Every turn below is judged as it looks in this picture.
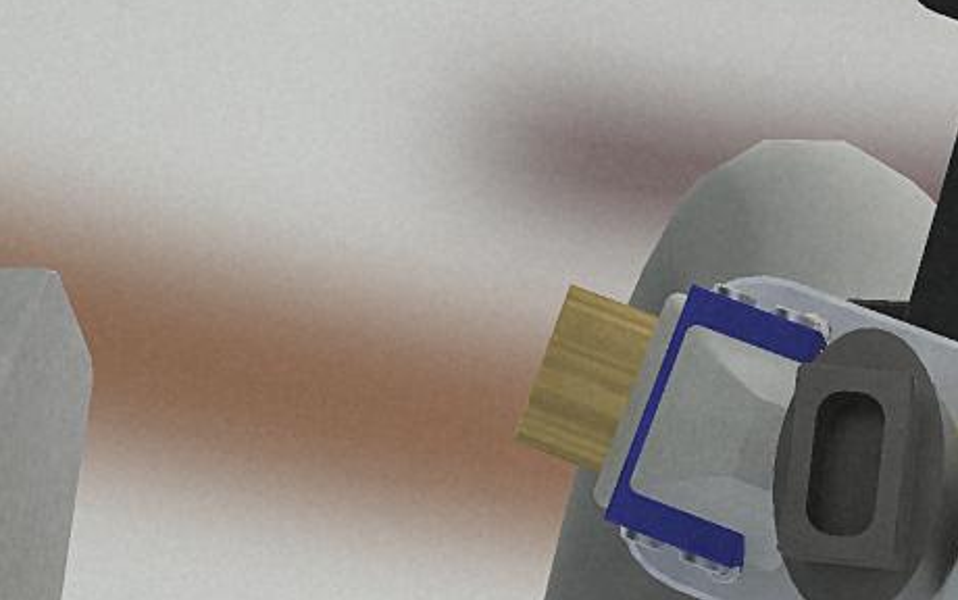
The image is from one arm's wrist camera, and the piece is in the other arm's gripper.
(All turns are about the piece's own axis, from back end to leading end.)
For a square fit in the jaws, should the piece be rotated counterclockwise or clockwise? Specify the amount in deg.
clockwise, 15 deg
